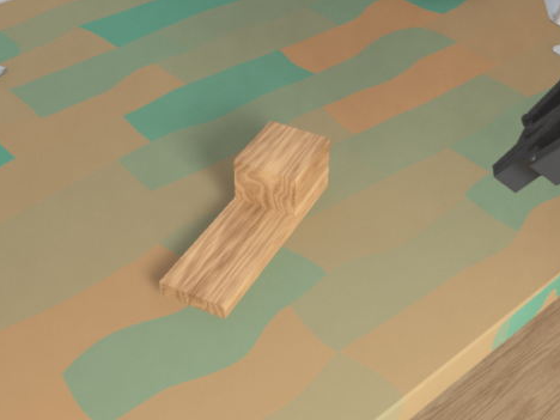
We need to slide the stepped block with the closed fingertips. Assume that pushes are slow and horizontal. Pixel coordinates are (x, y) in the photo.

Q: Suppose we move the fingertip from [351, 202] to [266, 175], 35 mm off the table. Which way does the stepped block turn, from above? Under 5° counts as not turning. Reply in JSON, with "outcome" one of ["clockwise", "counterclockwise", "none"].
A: {"outcome": "counterclockwise"}
